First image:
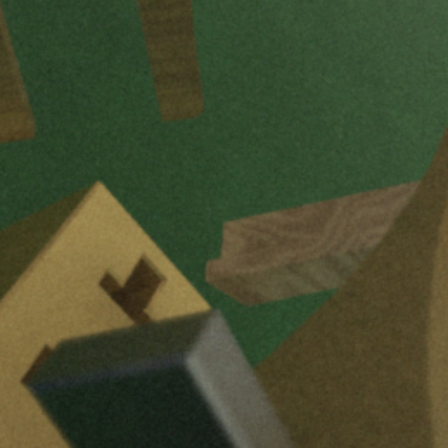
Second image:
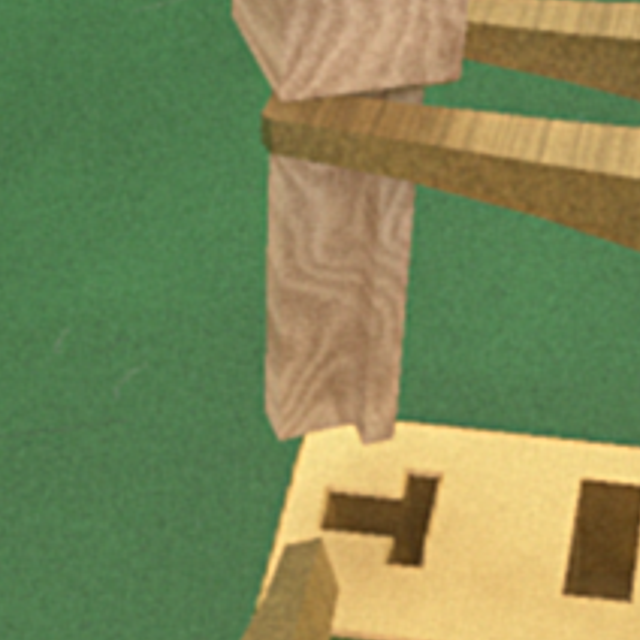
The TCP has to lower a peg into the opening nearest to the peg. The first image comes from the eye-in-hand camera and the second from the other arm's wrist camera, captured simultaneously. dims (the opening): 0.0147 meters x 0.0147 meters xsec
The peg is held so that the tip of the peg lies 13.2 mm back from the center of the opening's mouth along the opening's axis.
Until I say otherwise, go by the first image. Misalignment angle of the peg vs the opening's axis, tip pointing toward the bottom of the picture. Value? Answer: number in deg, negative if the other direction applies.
-13
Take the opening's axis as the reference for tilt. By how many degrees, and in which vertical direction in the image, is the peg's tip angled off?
13° up
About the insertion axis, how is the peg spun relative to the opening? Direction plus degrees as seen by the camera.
CCW 31°
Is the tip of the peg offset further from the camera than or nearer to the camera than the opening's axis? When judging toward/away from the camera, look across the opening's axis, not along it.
Further
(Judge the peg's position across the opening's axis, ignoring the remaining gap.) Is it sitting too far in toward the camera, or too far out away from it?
Too far out away from it
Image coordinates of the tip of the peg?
[227, 261]
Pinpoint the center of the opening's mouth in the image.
[141, 289]
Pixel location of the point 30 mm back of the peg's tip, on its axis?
[371, 230]
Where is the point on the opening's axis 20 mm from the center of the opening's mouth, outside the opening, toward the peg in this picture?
[231, 245]
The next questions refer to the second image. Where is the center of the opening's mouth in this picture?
[376, 513]
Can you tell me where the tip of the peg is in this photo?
[324, 416]
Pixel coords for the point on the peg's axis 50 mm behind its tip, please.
[340, 85]
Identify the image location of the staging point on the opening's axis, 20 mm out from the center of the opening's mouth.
[361, 423]
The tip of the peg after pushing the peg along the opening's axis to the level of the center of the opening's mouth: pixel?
[336, 475]
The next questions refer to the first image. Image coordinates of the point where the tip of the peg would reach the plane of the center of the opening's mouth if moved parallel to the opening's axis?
[171, 288]
